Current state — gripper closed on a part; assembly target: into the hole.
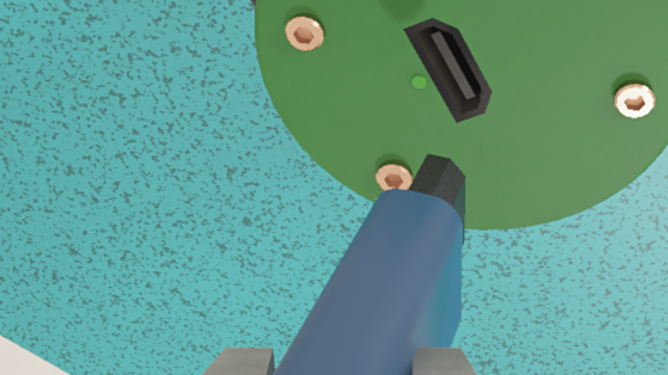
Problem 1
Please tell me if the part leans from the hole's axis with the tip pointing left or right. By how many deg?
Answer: Right, 11°
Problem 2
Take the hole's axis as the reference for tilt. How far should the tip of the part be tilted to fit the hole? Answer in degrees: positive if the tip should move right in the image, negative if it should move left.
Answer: -11°
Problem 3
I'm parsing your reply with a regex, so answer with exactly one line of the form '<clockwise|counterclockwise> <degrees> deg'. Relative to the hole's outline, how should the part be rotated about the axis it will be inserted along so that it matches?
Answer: counterclockwise 27 deg
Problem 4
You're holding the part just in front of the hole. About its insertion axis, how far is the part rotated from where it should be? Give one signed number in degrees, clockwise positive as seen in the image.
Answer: +27°
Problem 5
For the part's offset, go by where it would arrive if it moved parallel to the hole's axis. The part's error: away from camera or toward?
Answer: Away from the camera.
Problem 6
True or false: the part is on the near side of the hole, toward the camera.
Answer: False
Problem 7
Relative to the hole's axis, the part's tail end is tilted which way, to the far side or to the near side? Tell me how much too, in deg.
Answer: Far side, 3°
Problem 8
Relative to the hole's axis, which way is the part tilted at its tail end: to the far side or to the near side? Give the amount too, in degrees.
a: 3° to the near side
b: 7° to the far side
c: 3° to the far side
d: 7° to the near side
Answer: c
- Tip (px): (447, 204)
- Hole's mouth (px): (452, 69)
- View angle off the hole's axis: 32°
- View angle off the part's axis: 45°
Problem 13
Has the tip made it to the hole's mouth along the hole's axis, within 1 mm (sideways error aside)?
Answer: No
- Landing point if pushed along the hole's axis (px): (465, 97)
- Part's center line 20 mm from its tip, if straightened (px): (423, 345)
